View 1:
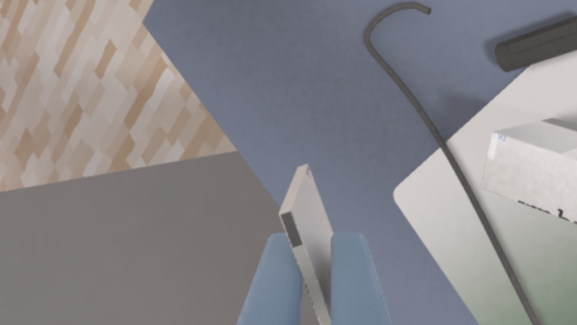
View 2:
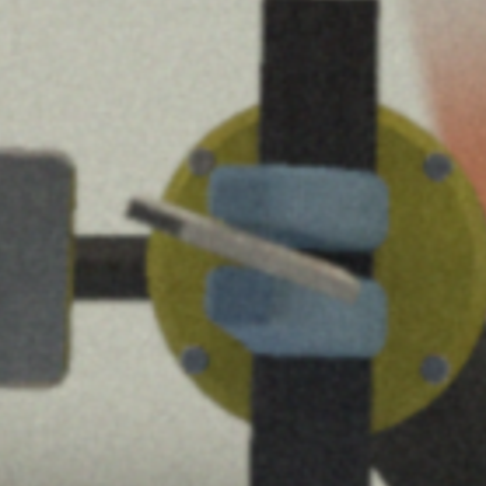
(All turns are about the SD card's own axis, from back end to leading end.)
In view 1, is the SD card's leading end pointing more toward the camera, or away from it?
away
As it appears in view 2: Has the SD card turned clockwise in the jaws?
yes
